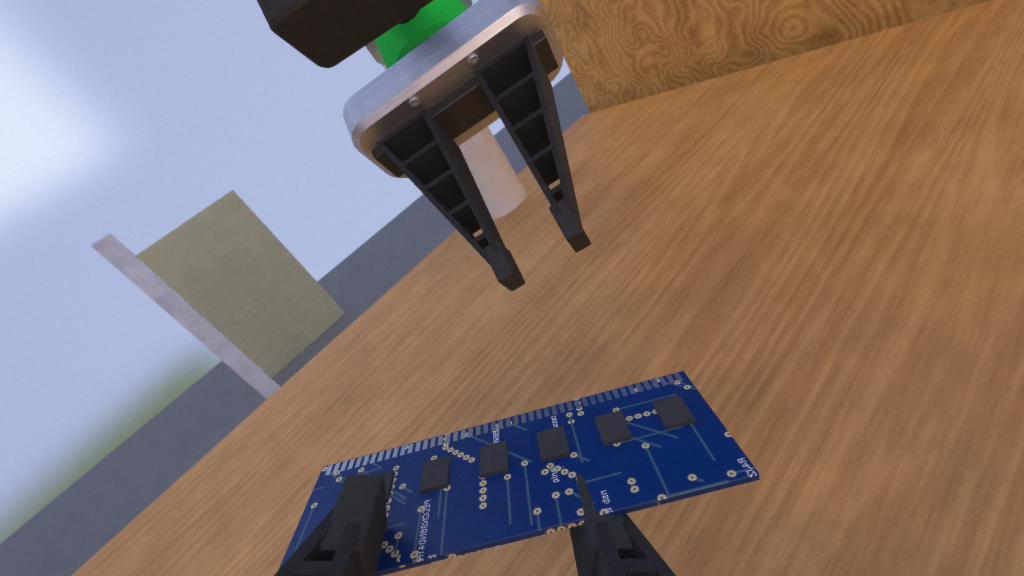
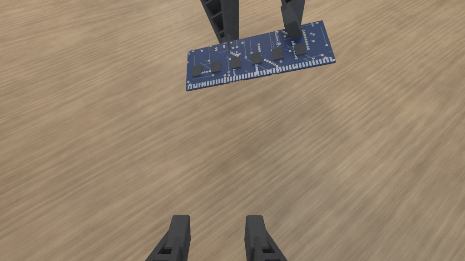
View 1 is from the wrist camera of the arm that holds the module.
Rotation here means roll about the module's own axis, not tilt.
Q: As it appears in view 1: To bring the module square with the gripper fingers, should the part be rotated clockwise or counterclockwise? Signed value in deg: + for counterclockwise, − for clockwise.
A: -18

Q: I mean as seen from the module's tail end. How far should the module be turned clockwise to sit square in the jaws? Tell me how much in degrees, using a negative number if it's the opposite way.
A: 18

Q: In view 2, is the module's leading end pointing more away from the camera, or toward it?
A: toward
